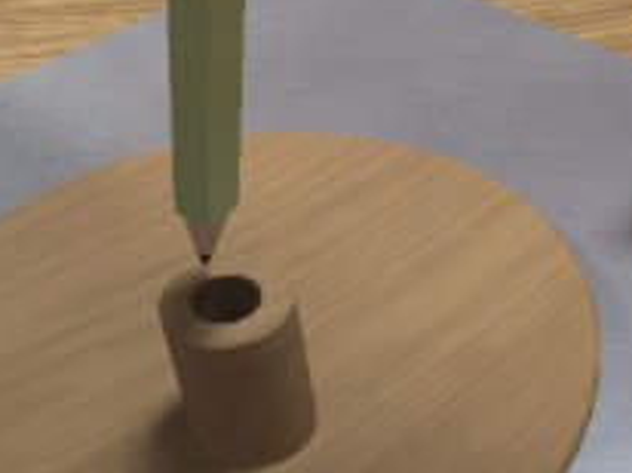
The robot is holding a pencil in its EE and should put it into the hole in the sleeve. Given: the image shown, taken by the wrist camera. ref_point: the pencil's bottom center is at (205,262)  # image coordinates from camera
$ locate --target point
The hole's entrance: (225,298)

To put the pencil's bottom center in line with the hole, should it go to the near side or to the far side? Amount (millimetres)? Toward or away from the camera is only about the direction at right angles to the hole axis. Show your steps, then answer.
Bottom at (205,262), hole at (225,298)
Gap along the axis ≈ 1.7 mm
Pushed straight in, it lands at (207,271)
Its miss has a component of 30.1 px to the far side
Scale that way ≈ 5.17 px/mm
Offset = 30.1 / 5.17 = 5.8 mm
Answer: Near side, 5.8 mm

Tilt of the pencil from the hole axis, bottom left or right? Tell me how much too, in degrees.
Left, 7 deg

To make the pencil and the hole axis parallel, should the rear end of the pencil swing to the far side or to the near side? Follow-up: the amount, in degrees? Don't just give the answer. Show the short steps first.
If it were straight, the pencil would be seen about 47° from end-on
It's seen about 32° from end-on
Its rear end leans 47 - 32 = 15° to the near side, so its bottom points to the far side
Answer: Far side, 15 deg
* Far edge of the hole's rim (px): (220,275)
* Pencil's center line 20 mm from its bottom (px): (205,174)
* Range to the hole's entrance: 15.6 cm
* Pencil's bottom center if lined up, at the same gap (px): (223,289)
